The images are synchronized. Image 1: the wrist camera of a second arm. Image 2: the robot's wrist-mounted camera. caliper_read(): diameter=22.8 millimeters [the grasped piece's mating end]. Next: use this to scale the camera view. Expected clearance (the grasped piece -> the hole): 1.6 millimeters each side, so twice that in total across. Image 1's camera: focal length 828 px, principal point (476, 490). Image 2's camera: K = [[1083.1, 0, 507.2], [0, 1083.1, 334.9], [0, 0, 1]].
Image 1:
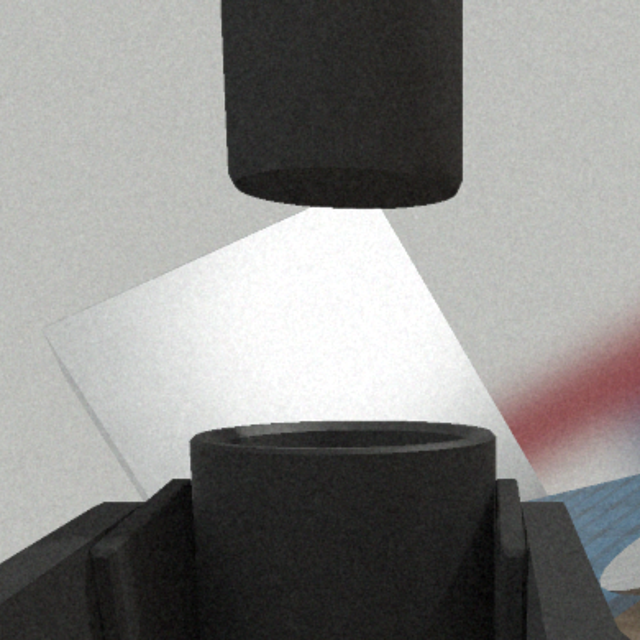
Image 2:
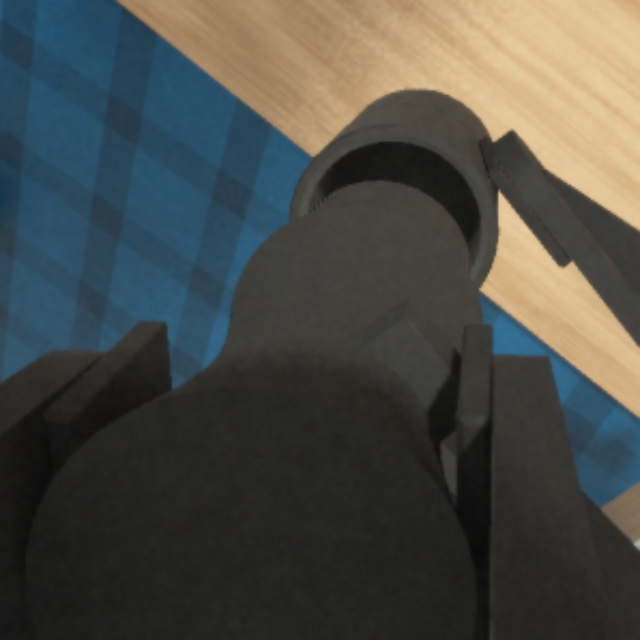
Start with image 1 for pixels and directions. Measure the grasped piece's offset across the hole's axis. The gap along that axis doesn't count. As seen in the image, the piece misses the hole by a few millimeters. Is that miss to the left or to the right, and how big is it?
To the right, 0.7 mm
